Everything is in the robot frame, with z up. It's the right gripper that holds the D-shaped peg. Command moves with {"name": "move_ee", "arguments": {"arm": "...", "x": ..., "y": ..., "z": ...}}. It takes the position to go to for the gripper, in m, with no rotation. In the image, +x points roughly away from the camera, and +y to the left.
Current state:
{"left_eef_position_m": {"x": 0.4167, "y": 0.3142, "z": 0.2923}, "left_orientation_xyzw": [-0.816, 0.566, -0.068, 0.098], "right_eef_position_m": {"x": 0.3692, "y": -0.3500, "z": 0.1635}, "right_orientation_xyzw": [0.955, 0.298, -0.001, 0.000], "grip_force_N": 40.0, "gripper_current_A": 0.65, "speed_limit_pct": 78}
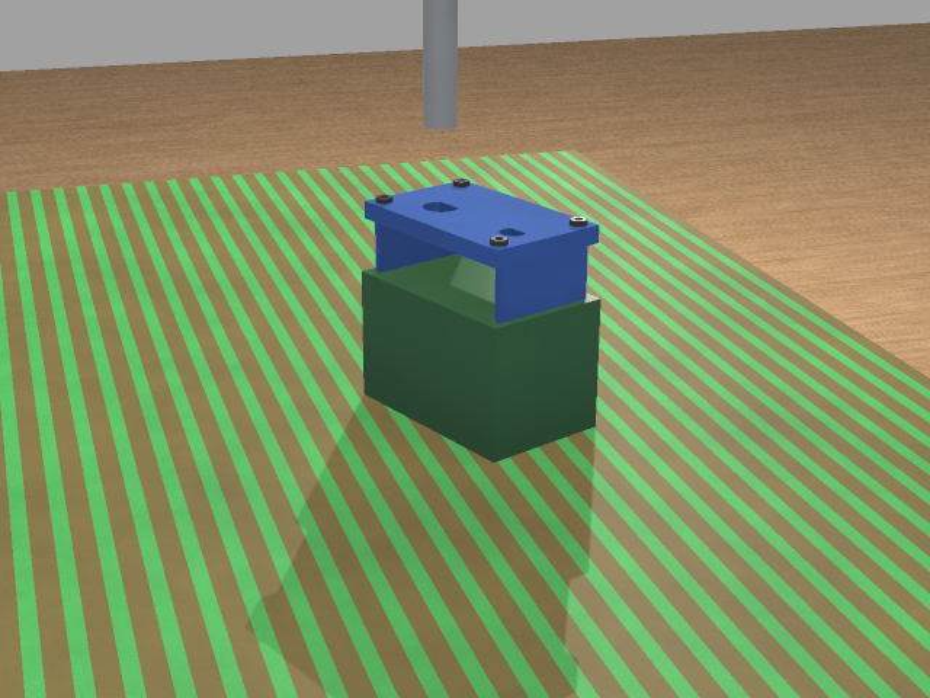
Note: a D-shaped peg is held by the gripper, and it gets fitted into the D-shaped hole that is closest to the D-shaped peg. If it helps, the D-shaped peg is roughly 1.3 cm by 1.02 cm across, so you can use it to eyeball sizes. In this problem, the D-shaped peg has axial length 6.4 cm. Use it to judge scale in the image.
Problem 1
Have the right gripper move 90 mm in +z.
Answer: {"name": "move_ee", "arguments": {"arm": "right", "x": 0.3692, "y": -0.3500, "z": 0.2535}}
